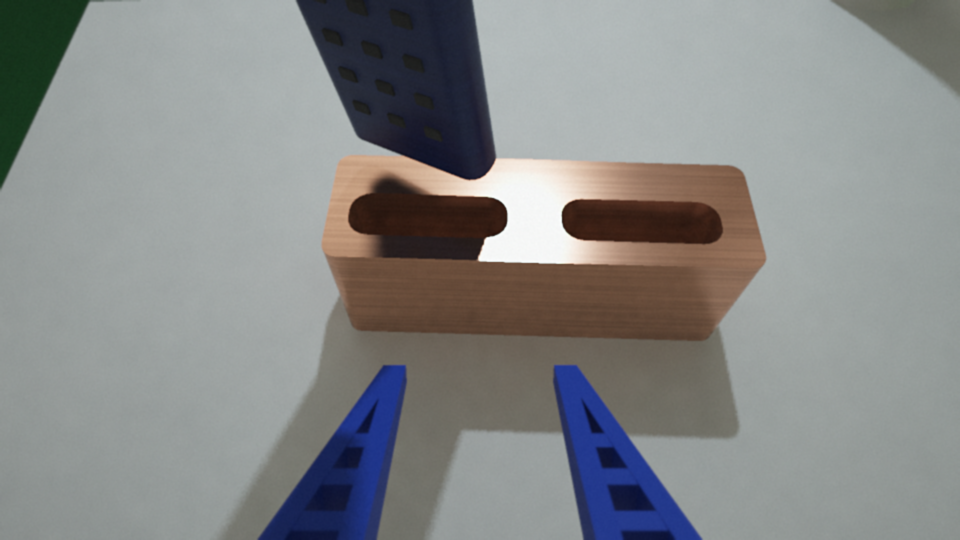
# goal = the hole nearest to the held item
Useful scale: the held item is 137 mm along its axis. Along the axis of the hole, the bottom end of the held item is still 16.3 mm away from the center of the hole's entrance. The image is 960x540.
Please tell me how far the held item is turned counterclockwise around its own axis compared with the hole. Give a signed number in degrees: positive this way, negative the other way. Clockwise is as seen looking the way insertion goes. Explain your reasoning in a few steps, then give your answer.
Across its tip, its midline runs from (411, 159) to (435, 126)
Matched to the hole, that would run from (421, 161) to (424, 124)
So it's rolled about 28° clockwise
=> -28

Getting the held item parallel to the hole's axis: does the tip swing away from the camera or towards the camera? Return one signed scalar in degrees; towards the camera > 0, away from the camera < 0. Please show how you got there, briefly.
Tip at (423, 142)
30 mm back along its center line: (399, 65)
If it were straight, that would be at (414, 59)
The difference has a component of 3.7 px towards the camera
At about 2.6 px/mm, that's 3.7 / 2.6 = 1.4 mm
Its tail end leans asin(1.4 / 30) = 3° that way, so its tip points away from the camera
=> +3

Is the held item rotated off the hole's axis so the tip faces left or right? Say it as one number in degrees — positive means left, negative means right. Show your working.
Tip at (423, 142)
30 mm back along its center line: (399, 65)
If it were straight, that would be at (414, 59)
The difference has a component of 15.7 px left
At about 3.92 px/mm, that's 15.7 / 3.92 = 4.0 mm
Its tail end leans asin(4.0 / 30) = 8° that way, so its tip points right
=> -8

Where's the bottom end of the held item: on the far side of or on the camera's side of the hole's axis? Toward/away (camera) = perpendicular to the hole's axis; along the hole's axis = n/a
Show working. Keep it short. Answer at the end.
Tip at (423, 142), hole at (428, 214)
Gap along the axis ≈ 16.3 mm
Pushed straight in, it lands at (427, 178)
Its miss has a component of 36.3 px away from the camera
Scale that way ≈ 2.48 px/mm
Offset = 36.3 / 2.48 = 14.6 mm
=> far side

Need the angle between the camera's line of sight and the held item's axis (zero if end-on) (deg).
42°

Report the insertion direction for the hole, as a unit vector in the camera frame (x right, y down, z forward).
[-0.01, 0.53, 0.85]

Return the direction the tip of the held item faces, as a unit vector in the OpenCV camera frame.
[0.12, 0.47, 0.87]
